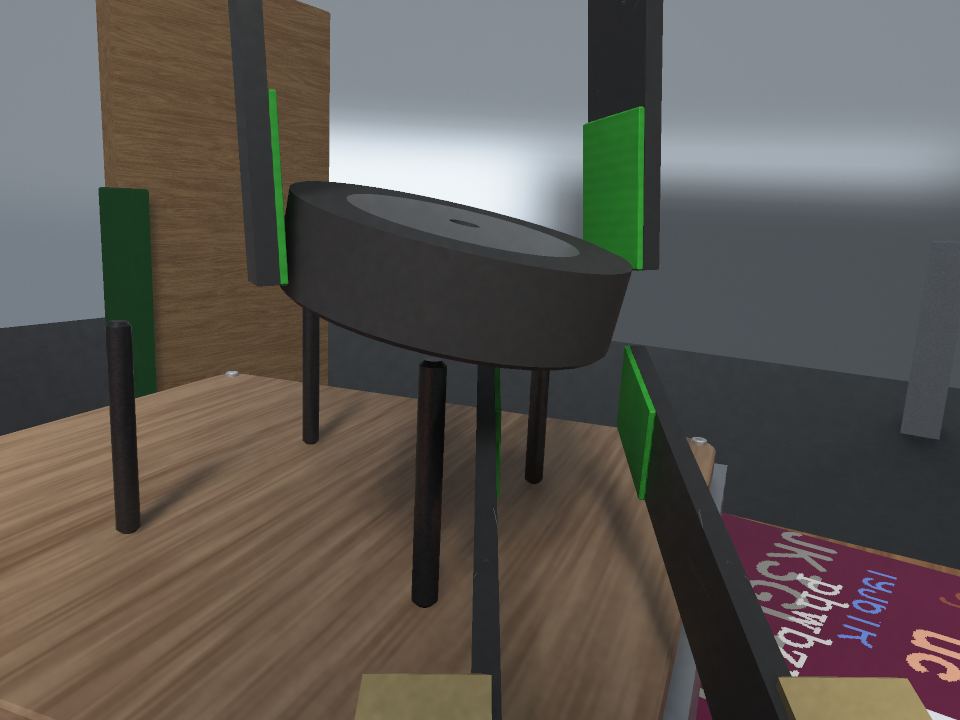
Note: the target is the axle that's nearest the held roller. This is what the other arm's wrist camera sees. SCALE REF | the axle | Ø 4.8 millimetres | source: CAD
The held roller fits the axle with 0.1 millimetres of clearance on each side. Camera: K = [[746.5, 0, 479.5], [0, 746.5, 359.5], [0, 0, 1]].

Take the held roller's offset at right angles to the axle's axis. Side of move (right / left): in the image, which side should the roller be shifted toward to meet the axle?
Left
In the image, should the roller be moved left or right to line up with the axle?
Left
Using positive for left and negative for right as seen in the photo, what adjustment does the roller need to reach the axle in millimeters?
+2 mm
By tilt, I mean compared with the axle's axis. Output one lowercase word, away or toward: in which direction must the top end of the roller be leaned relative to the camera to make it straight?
away
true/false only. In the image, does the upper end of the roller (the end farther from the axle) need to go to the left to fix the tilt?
true
